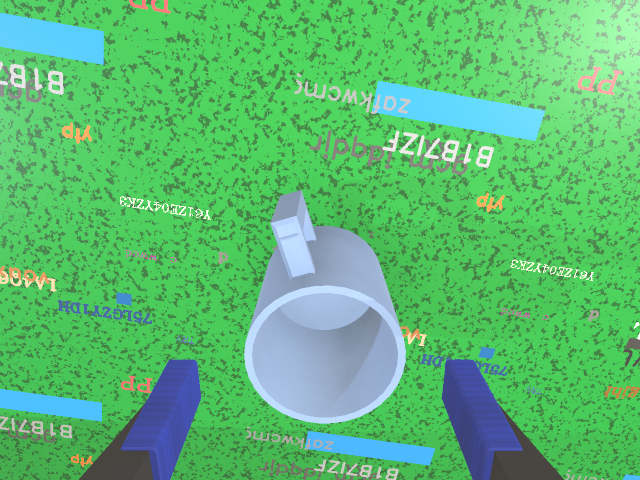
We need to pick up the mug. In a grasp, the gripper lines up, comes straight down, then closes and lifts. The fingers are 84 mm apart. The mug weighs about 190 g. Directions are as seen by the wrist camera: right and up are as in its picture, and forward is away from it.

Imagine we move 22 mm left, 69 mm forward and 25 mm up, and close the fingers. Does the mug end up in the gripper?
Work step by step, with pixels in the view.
Open fingertips: (193, 286) and (360, 286)
Their height above the table: 52 mm
Way in: a finger hits the mug at (388, 325).
Answer: No.
